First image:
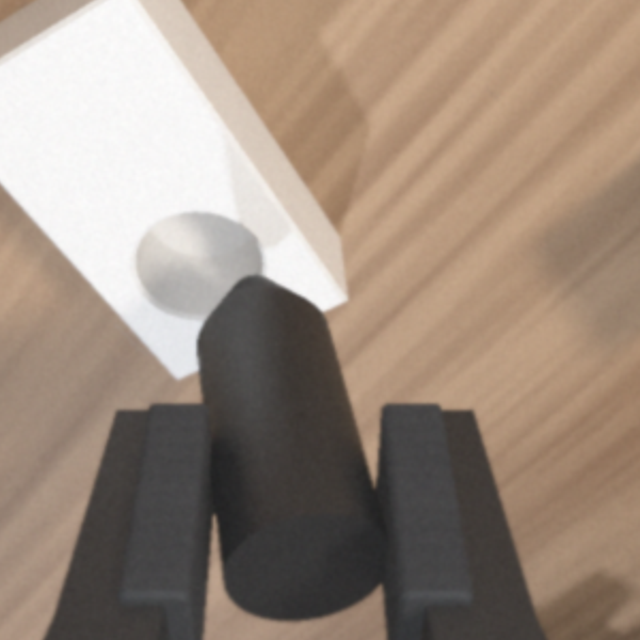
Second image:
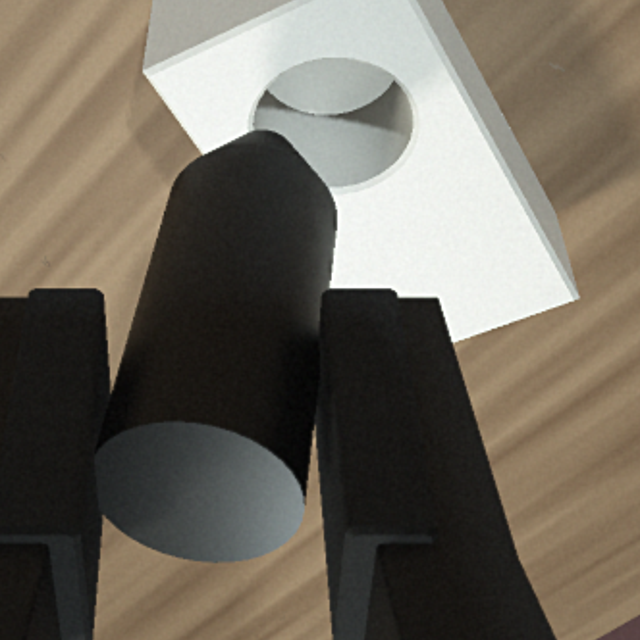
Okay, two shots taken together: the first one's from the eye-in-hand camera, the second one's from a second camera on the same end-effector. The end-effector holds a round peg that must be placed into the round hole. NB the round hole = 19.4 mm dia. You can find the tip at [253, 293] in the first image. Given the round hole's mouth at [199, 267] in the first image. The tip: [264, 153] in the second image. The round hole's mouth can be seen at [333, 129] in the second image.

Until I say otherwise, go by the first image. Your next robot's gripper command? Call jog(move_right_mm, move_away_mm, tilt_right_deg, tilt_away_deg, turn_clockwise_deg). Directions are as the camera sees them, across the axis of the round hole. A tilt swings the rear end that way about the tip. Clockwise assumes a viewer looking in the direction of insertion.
jog(-8.3, 0.0, -7, 0, 0)
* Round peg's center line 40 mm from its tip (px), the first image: [295, 504]
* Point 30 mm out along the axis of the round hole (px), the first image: [189, 407]
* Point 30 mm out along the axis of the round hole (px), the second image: [345, 304]
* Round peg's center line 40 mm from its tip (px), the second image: [211, 413]
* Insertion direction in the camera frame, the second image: [0.04, -0.60, 0.80]
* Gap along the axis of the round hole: 0.0059 m
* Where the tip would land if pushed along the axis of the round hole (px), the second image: [264, 123]
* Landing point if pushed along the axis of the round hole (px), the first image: [253, 269]
